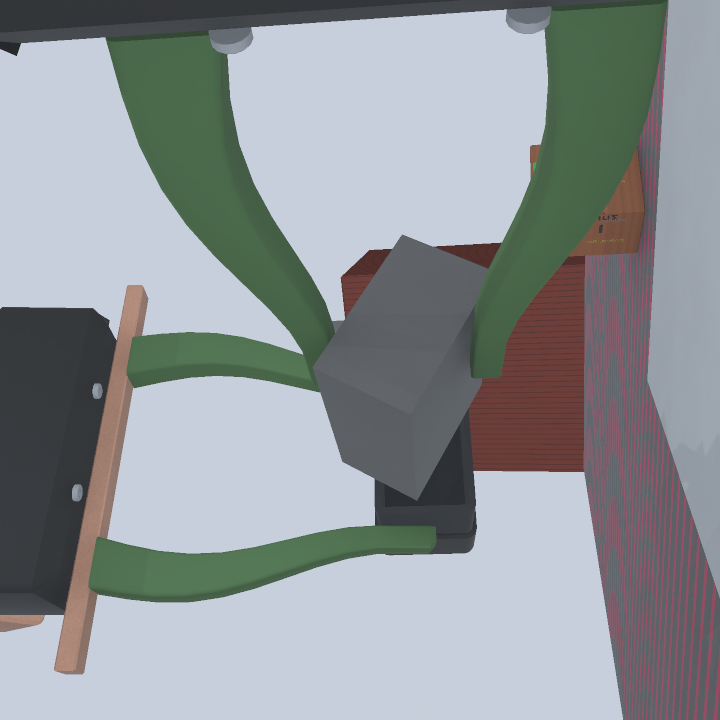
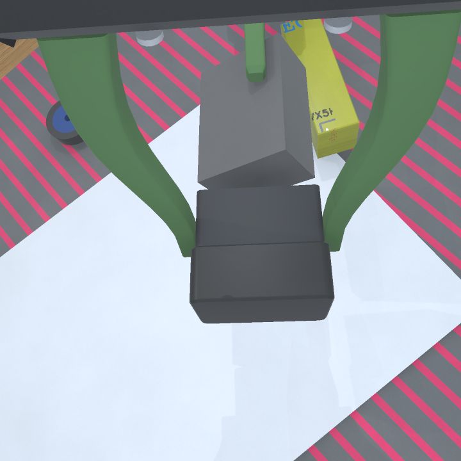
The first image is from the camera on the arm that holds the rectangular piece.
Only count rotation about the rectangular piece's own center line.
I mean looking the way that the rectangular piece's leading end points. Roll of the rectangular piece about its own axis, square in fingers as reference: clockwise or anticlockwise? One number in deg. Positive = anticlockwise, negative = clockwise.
-30

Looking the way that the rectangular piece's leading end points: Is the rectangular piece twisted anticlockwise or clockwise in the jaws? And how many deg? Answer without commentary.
30° clockwise

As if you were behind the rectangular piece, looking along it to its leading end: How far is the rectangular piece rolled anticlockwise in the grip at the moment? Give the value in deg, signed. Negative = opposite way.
-30

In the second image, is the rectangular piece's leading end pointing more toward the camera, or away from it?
Toward

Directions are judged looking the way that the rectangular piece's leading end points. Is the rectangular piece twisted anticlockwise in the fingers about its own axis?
No
